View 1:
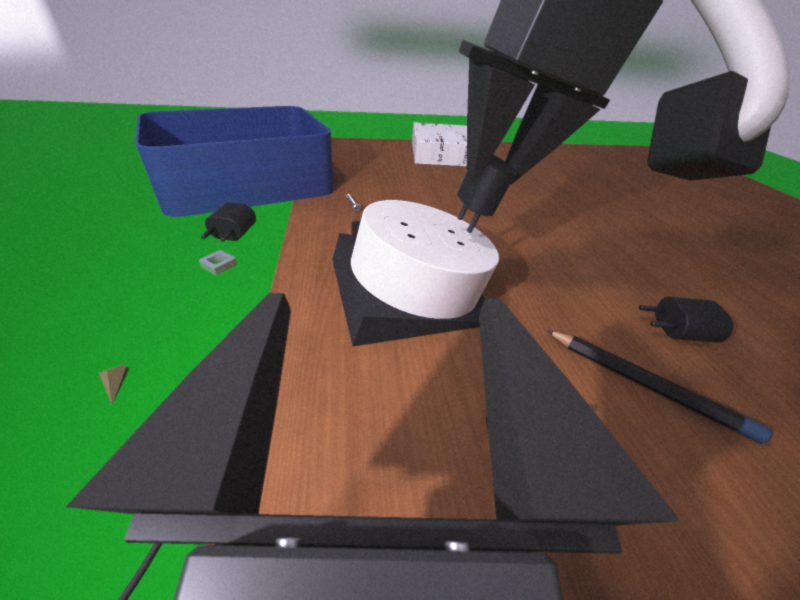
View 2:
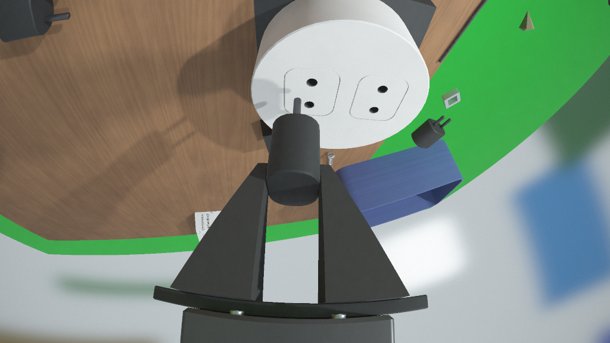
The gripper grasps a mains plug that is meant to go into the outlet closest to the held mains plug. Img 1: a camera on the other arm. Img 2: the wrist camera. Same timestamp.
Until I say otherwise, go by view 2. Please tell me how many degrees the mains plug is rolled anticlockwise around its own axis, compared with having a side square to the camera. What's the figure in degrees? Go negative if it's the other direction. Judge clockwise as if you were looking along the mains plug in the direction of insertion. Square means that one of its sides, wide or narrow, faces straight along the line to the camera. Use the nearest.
2

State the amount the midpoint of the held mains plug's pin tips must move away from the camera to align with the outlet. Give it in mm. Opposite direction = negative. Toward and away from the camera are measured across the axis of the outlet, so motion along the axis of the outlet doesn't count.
-7

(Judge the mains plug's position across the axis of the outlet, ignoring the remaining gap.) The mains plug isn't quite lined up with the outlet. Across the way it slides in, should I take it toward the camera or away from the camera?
toward

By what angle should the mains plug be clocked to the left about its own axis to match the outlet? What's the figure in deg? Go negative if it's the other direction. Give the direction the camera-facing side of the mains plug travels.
-2

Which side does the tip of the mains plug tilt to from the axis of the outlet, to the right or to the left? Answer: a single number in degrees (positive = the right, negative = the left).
0

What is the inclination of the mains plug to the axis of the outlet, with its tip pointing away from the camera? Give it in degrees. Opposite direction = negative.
4
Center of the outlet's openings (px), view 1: [455, 237]
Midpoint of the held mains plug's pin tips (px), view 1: [464, 225]
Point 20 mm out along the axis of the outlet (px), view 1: [465, 214]
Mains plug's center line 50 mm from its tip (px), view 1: [493, 165]
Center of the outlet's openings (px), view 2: [310, 94]
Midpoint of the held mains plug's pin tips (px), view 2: [297, 111]
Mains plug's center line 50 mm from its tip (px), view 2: [293, 185]
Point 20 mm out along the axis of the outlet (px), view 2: [310, 119]
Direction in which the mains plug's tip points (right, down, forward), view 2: [0.03, -0.84, 0.54]
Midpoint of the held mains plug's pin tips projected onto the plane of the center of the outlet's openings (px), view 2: [297, 101]
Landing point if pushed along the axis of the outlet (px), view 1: [460, 234]

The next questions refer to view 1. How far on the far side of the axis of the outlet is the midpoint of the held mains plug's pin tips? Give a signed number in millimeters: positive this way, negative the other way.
10

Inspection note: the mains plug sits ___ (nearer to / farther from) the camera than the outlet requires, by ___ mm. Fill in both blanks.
Farther from, 10 mm
